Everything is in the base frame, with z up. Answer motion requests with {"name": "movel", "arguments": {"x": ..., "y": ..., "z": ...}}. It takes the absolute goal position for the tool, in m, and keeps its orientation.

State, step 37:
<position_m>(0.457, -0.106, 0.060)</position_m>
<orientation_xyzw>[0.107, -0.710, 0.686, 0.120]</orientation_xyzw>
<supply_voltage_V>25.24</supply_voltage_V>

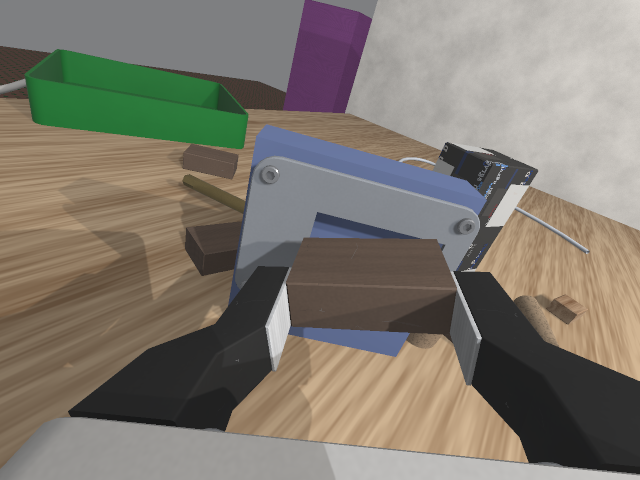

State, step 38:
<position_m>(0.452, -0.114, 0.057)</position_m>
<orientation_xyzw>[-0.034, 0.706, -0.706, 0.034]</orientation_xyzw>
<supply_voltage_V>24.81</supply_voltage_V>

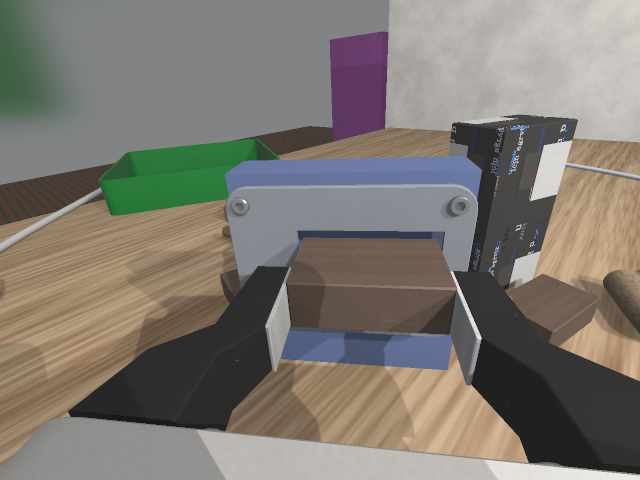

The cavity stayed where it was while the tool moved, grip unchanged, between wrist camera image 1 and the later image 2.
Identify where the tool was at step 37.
(0.457, -0.106, 0.060)

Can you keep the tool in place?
{"name": "movel", "arguments": {"x": 0.452, "y": -0.114, "z": 0.057}}

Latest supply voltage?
24.81 V
